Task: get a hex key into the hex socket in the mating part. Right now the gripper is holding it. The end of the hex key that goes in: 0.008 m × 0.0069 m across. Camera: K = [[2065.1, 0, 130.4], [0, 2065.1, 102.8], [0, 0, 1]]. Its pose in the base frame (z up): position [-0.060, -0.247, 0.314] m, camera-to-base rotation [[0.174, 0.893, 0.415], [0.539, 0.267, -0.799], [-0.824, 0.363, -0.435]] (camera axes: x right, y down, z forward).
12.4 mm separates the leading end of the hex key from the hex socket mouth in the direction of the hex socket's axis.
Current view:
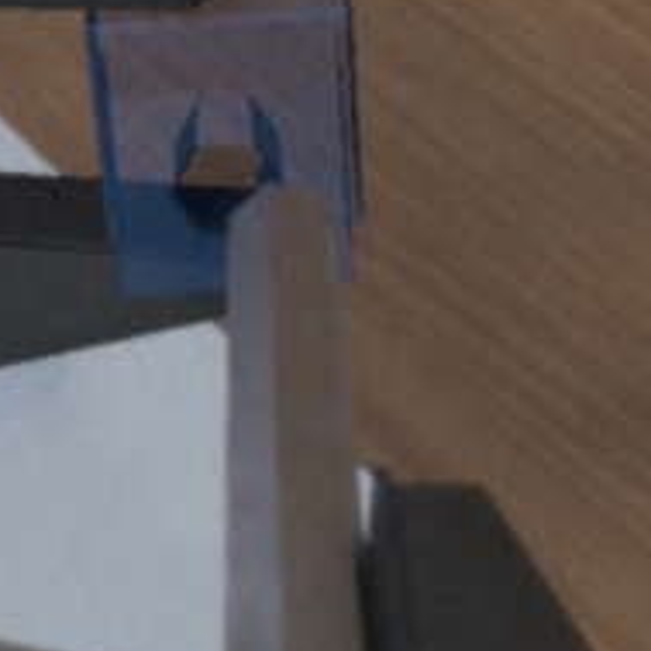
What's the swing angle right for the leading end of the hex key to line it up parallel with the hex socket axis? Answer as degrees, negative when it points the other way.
-1
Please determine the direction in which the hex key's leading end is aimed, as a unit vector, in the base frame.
[0.04, -0.81, -0.58]
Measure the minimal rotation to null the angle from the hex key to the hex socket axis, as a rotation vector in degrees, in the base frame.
[-1, 1, -2]
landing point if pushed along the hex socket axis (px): [276, 150]
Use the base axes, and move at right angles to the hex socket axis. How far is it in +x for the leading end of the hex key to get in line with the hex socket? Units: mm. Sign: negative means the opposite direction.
3.0
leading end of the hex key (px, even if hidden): [282, 227]
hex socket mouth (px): [228, 192]
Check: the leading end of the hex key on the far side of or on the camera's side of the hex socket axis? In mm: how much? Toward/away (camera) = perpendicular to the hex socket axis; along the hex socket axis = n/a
3.4 mm to the camera's side
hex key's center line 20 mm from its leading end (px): [288, 369]
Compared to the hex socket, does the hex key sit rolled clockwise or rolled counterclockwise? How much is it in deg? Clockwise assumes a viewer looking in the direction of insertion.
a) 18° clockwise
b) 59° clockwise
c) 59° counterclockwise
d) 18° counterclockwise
a
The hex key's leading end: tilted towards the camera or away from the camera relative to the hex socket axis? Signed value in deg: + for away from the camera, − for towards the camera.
2
